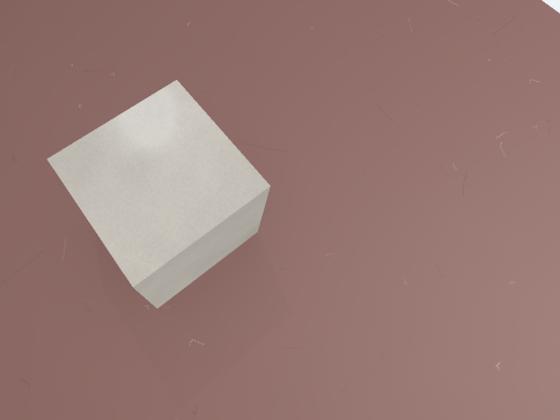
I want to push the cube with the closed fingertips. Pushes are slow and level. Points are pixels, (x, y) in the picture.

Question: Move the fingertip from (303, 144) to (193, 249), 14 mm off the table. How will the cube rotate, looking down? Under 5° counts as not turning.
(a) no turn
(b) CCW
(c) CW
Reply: c
